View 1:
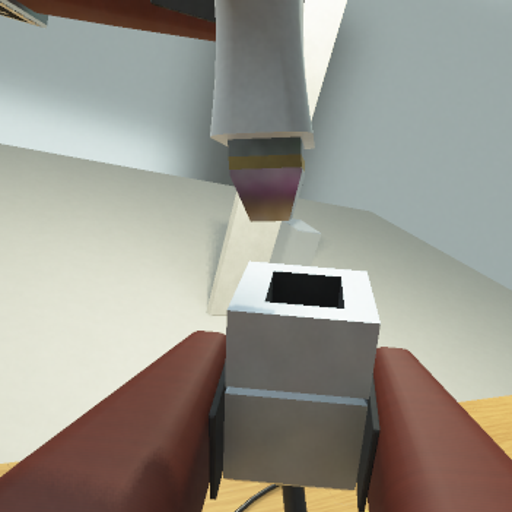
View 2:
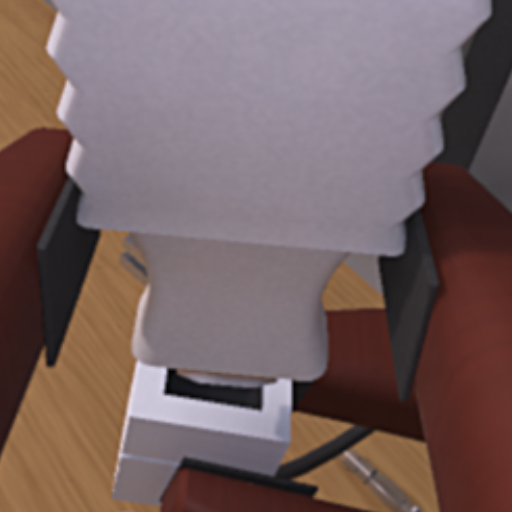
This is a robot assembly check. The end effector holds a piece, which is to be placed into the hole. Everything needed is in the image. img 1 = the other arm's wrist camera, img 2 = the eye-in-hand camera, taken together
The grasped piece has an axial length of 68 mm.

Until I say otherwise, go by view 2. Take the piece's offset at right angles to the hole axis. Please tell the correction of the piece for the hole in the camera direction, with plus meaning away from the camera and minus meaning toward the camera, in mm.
+5 mm
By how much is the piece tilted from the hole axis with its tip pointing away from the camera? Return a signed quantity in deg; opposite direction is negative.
+8.2
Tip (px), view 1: x=272, y=220
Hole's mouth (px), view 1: x=306, y=288
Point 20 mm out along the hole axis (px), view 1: x=319, y=134
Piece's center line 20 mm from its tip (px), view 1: x=265, y=50
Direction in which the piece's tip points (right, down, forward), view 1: [0.03, 0.95, 0.30]
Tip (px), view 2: x=227, y=368
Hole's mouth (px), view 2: x=215, y=372
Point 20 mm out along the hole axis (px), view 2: x=244, y=287
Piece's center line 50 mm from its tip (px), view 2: x=252, y=98
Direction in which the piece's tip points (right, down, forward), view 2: [-0.05, 0.67, 0.74]
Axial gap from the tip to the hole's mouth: 9 mm
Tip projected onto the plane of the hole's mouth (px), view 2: x=215, y=404
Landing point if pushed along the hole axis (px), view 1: x=268, y=285
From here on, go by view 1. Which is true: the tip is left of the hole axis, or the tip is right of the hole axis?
Left
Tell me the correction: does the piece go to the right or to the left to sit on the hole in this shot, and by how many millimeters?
To the right, 5 millimeters
